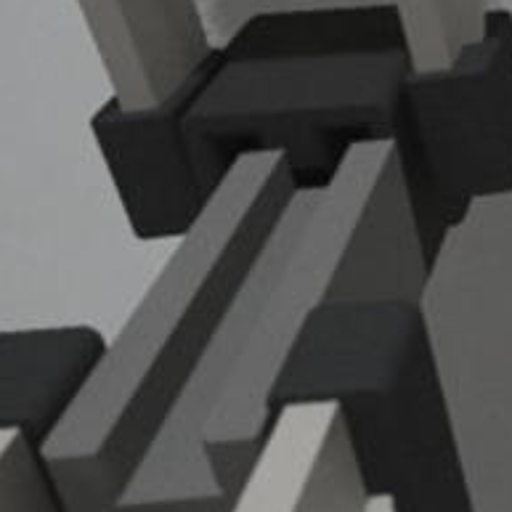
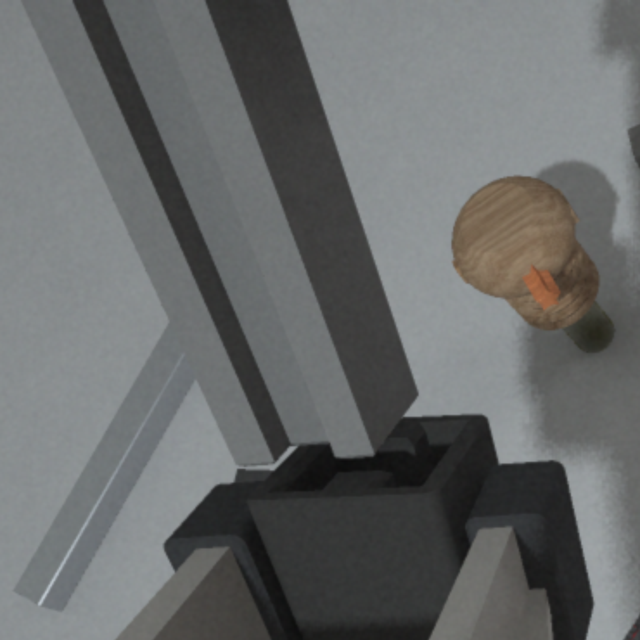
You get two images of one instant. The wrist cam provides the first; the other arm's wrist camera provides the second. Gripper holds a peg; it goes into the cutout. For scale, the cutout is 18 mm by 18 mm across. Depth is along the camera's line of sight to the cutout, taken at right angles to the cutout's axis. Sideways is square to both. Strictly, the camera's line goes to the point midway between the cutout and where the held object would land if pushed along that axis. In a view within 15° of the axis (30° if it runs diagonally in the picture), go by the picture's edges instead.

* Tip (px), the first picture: (338, 216)
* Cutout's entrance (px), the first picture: (307, 206)
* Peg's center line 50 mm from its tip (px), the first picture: (238, 419)
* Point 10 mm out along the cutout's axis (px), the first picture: (287, 241)
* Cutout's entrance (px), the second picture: (373, 454)
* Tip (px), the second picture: (333, 432)
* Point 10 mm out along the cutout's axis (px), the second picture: (350, 382)
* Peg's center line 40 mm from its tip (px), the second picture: (201, 97)
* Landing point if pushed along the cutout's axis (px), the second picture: (341, 455)
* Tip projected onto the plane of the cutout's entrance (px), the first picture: (344, 205)
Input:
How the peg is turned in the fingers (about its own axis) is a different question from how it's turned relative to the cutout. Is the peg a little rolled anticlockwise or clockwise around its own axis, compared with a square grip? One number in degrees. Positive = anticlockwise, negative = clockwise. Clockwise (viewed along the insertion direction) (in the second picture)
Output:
0
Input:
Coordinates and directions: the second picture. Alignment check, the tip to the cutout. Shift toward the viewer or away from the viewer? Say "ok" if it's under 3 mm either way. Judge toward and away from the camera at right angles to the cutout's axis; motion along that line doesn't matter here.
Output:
ok
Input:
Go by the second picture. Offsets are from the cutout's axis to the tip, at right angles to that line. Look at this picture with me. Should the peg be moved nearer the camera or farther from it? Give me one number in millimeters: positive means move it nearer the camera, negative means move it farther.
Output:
+2.2 mm
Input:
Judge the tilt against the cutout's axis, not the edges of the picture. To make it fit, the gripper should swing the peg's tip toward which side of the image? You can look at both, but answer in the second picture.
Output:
Left
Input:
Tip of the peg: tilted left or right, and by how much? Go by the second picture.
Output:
Right by 2°
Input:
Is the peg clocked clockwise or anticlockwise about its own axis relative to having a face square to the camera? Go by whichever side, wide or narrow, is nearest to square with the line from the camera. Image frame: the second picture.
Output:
Clockwise
